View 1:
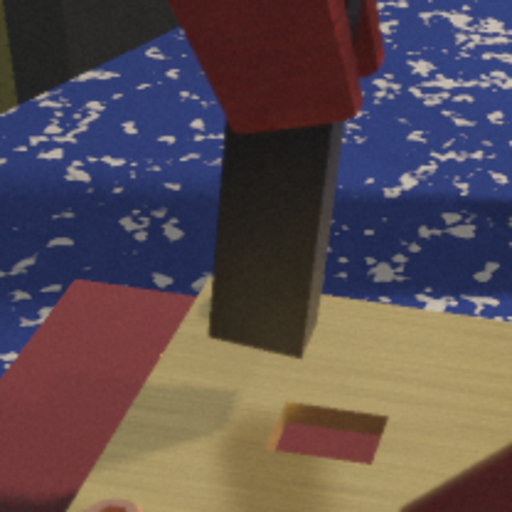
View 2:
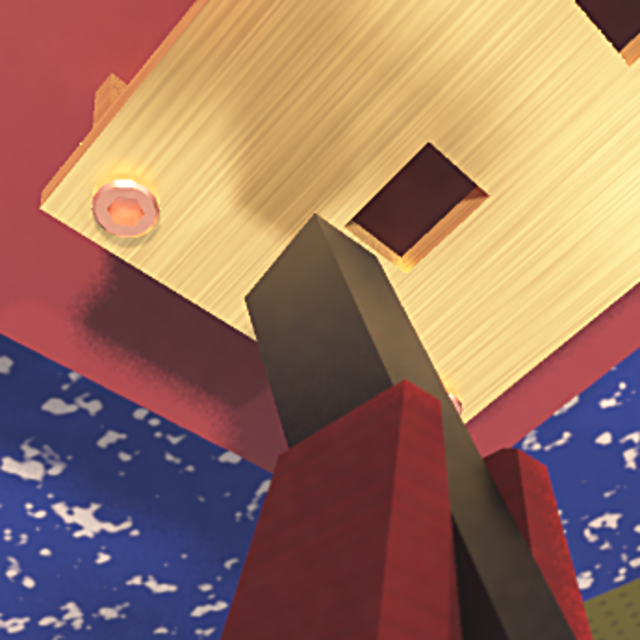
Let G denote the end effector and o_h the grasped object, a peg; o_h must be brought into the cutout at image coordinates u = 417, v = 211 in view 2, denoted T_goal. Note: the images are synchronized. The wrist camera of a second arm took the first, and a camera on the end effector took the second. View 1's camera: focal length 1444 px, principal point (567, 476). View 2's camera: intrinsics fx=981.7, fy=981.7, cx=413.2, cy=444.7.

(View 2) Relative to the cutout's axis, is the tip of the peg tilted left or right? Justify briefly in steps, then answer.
Tip at (310, 276)
10 mm back along its center line: (333, 333)
If it were straight, that would be at (323, 343)
The difference has a component of 12.4 px right
At about 11.47 px/mm, that's 12.4 / 11.47 = 1.1 mm
Its tail end leans asin(1.1 / 10) = 6° that way, so its tip points left
=> Left
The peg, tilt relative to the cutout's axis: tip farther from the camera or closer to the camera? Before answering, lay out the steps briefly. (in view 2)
Tip at (310, 276)
10 mm back along its center line: (333, 333)
If it were straight, that would be at (323, 343)
The difference has a component of 6.0 px closer to the camera
At about 9.0 px/mm, that's 6.0 / 9.0 = 0.7 mm
Its tail end leans asin(0.7 / 10) = 4° that way, so its tip points farther from the camera
=> Farther
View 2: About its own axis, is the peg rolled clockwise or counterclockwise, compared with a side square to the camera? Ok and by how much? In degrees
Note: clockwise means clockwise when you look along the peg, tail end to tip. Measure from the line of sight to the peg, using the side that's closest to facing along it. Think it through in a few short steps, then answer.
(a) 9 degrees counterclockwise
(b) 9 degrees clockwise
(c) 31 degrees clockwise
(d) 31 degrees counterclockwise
Across its tip, its midline runs from (276, 317) to (346, 234)
Square to the camera, that would run from (258, 297) to (362, 256)
So it's rolled about 31° counterclockwise
=> d
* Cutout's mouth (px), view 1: (327, 432)
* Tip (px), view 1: (263, 329)
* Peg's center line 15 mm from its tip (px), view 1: (276, 215)
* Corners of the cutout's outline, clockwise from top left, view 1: (286, 401), (389, 416), (371, 465), (264, 449)
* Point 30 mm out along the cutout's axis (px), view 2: (488, 413)
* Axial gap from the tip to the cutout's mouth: 7.5 mm
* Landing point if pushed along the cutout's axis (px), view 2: (302, 233)
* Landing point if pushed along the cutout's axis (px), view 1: (265, 383)
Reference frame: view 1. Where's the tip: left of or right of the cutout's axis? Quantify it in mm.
6.9 mm left
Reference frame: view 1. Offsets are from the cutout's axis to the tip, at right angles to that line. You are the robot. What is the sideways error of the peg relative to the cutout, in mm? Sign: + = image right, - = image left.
-6.9 mm
